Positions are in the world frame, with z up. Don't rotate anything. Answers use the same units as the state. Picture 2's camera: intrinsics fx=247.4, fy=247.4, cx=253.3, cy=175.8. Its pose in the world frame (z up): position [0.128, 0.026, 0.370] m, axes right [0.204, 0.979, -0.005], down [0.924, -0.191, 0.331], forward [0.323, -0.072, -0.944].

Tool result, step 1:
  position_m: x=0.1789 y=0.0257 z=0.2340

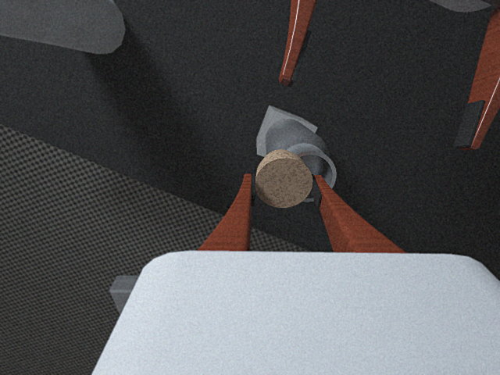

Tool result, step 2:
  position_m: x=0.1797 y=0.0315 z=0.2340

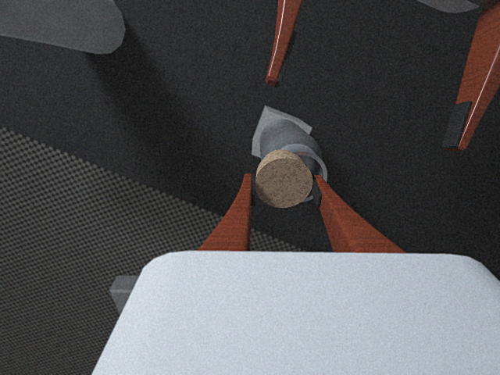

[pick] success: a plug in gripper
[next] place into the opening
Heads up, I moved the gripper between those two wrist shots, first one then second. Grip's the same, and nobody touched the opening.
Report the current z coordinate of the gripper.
0.2340 m
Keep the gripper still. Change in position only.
x=0.0000 y=0.0000 z=0.0000
